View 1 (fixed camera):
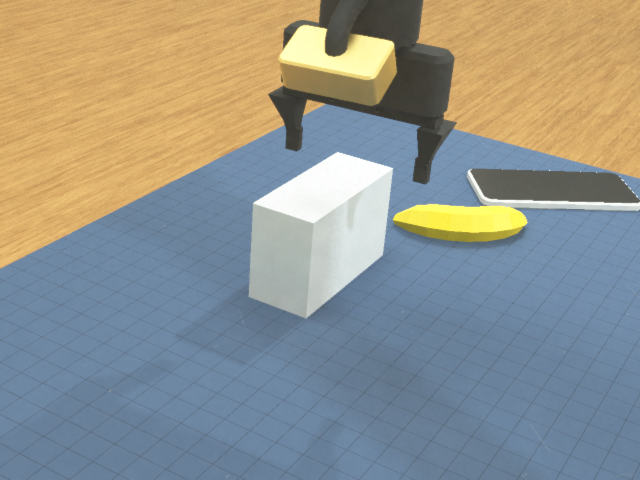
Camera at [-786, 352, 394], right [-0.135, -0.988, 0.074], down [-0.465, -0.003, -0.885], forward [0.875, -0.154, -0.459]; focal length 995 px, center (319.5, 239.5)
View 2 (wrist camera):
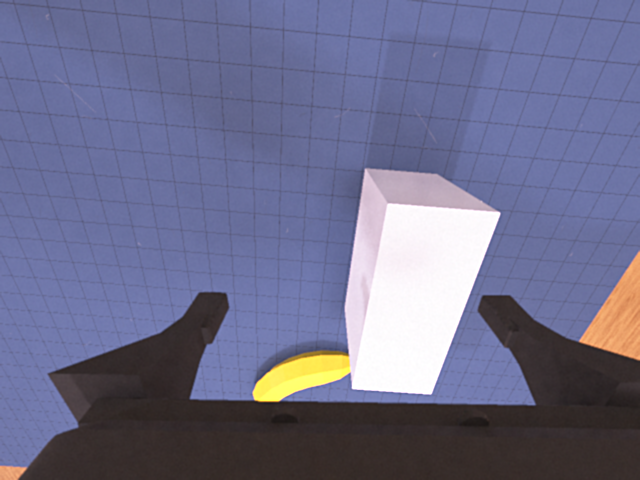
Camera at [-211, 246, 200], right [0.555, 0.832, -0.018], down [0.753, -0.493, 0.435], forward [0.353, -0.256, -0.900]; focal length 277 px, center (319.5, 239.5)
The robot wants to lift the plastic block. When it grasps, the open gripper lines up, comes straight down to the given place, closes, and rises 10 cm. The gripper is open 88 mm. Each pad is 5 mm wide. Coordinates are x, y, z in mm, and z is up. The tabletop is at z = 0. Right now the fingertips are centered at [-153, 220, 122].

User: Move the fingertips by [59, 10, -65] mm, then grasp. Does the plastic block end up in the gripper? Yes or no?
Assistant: Yes

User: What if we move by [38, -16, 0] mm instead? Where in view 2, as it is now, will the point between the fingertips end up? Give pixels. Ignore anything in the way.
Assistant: [365, 379]

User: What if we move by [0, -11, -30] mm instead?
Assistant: [325, 270]

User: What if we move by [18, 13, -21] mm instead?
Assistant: [396, 285]

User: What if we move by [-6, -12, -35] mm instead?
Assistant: [318, 256]
